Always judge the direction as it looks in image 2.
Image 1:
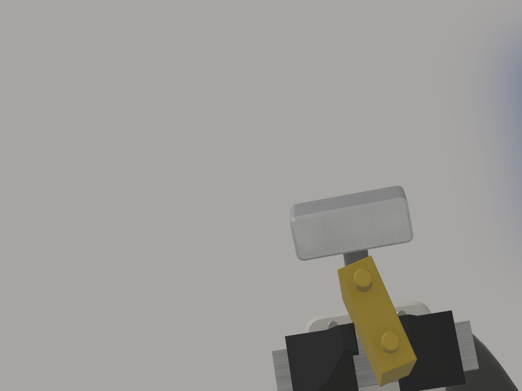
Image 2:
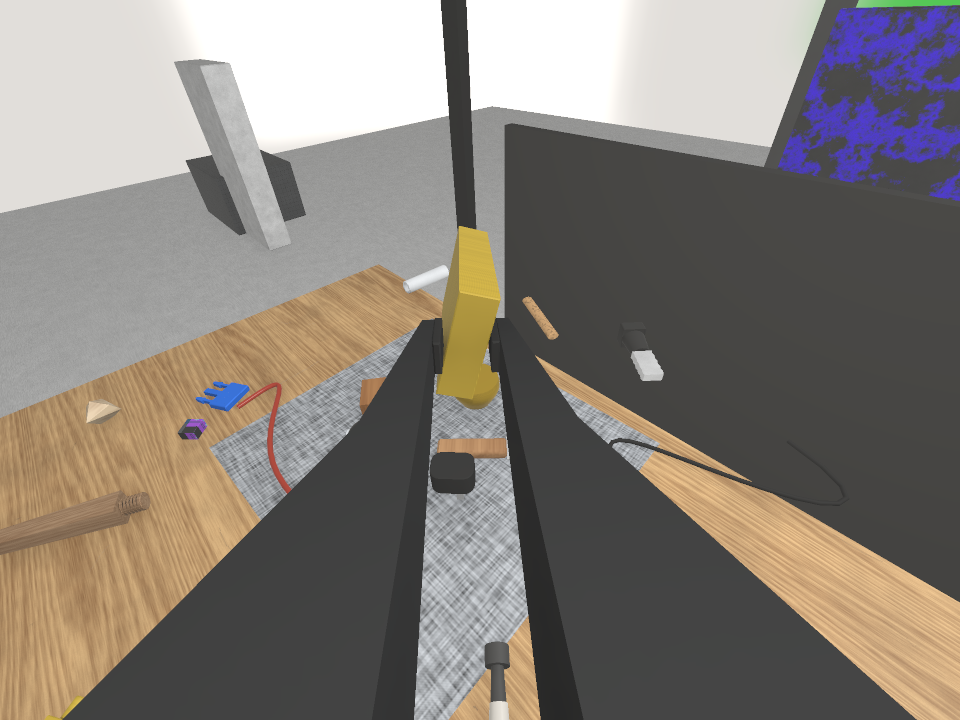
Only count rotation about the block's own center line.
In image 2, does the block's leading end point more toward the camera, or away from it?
away
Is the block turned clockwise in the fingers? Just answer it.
yes
